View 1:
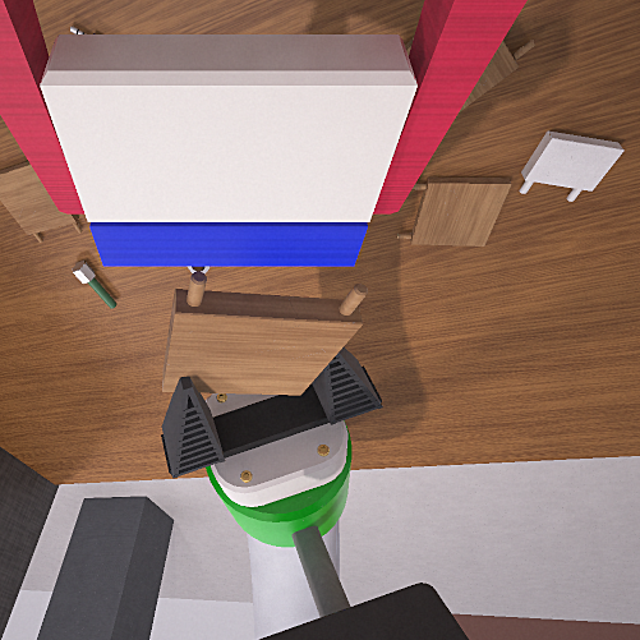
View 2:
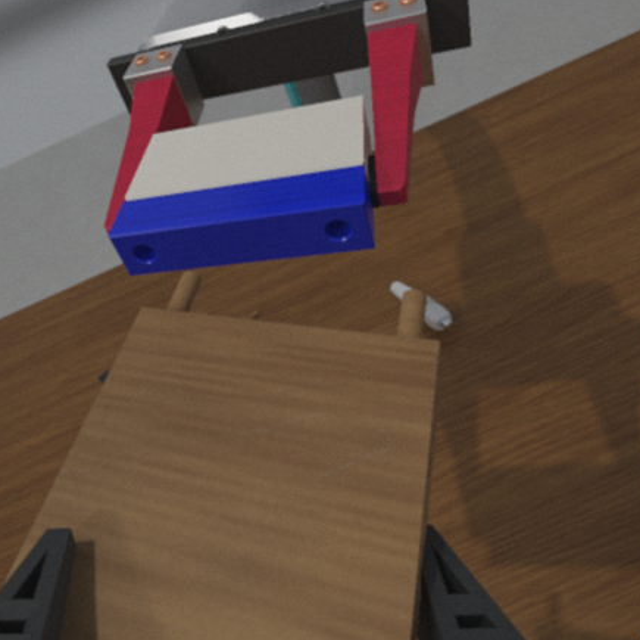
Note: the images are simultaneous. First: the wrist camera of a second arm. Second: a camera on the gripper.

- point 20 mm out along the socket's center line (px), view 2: (220, 315)
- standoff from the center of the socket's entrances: 14 mm
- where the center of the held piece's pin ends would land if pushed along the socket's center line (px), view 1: (289, 245)
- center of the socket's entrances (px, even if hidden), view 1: (228, 246)
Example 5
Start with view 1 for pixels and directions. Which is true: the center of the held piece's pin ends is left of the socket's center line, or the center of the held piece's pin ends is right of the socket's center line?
right
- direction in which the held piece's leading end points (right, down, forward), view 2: [0.30, -0.69, 0.65]
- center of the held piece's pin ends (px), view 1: (283, 282)
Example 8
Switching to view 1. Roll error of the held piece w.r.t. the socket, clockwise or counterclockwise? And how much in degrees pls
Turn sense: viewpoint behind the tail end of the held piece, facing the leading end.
clockwise, 3 deg
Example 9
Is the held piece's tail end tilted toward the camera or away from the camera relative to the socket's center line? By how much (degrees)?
away, 2 deg
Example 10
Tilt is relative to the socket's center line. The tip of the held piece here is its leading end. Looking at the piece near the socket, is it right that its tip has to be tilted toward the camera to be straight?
No
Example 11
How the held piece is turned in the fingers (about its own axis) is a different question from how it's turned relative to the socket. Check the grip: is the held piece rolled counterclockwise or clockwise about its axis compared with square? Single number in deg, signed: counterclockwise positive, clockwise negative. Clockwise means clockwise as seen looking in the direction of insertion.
15
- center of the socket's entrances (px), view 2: (236, 243)
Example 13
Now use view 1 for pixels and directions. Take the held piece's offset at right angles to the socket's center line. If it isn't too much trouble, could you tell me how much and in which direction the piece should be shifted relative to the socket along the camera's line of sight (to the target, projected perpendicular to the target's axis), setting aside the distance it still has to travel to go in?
1 mm toward the camera
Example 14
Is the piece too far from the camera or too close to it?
Too far from the camera, by 1 mm.
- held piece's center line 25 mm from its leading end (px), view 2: (260, 402)
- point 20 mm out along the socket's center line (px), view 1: (228, 297)
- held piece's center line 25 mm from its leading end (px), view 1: (260, 329)
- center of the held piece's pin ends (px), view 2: (296, 284)
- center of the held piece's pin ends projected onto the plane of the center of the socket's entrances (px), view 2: (300, 235)
